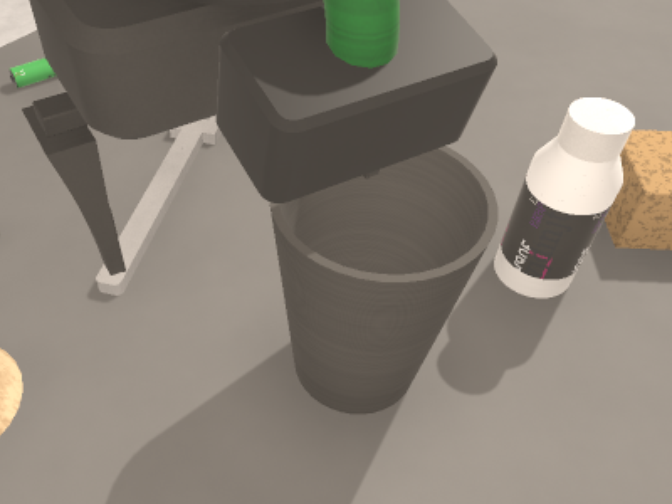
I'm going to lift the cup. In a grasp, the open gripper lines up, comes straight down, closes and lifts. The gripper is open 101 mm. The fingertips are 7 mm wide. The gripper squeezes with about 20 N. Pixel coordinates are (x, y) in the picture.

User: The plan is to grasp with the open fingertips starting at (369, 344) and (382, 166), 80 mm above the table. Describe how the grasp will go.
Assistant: It's held firmly, and lifts cleanly.
